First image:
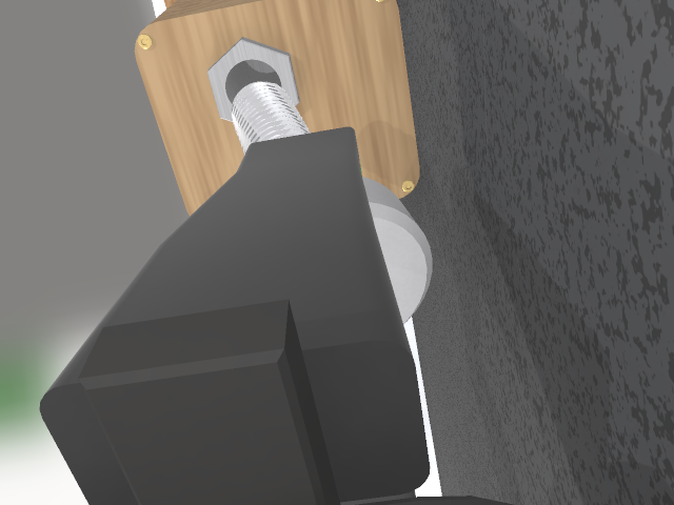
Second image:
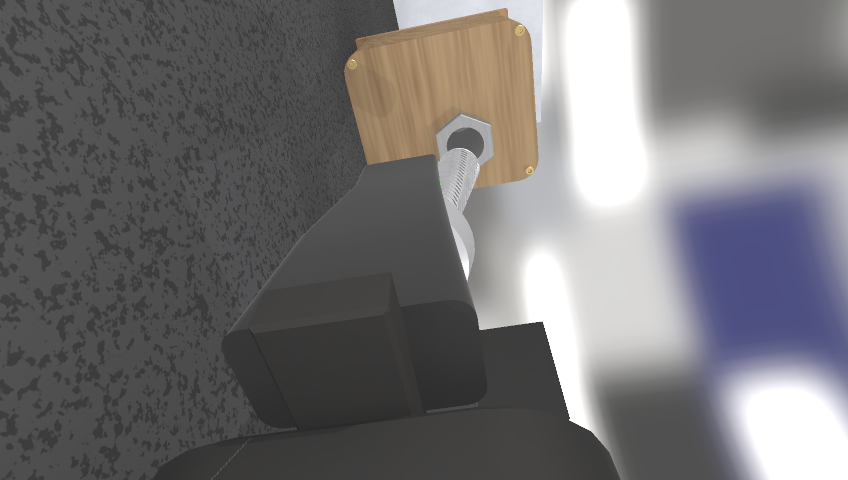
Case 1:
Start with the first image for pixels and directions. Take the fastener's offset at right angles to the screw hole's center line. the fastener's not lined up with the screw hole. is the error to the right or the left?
to the right
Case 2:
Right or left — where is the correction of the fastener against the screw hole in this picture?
Left
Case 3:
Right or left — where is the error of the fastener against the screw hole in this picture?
Right
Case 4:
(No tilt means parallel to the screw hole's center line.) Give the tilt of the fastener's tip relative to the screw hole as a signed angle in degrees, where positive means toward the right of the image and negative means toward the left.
-14.4°
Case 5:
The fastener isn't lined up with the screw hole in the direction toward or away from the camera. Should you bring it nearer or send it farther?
Farther
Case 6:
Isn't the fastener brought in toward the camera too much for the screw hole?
Yes
